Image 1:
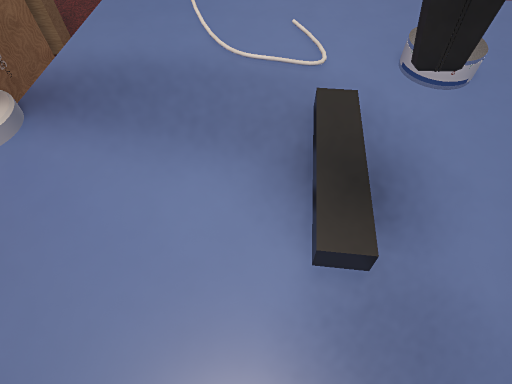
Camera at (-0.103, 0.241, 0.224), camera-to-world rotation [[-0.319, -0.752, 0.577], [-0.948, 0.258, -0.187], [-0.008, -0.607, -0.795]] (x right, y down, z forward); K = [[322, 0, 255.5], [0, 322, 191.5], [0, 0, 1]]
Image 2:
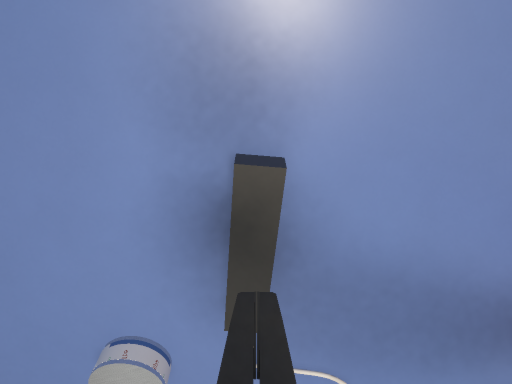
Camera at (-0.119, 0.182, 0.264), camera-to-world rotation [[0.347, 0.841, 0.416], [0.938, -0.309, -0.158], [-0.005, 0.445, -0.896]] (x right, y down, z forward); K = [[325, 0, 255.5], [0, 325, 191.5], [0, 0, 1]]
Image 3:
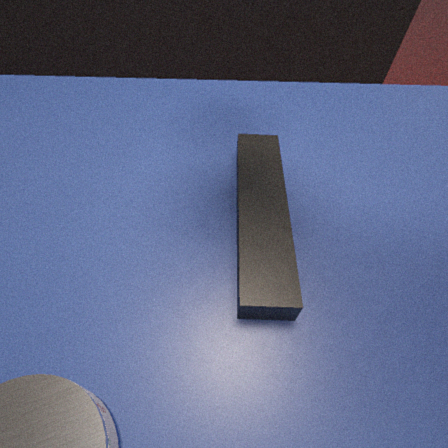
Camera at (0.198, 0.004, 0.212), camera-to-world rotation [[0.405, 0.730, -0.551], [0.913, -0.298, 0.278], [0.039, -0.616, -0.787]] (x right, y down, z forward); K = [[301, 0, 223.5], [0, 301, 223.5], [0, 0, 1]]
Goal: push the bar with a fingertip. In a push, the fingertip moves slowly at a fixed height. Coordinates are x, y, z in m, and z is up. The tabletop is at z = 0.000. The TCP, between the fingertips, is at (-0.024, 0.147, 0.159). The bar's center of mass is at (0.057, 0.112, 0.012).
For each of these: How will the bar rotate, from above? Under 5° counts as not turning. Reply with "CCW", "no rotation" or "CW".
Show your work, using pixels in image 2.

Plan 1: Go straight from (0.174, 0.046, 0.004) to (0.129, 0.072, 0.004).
Center of mass: (251, 252)
Path: (234, 341) to (240, 309)
Looking along the push, its line passes 0.001 m right of the center of mass.
That leaves almost no lever to turn it.
Answer: no rotation
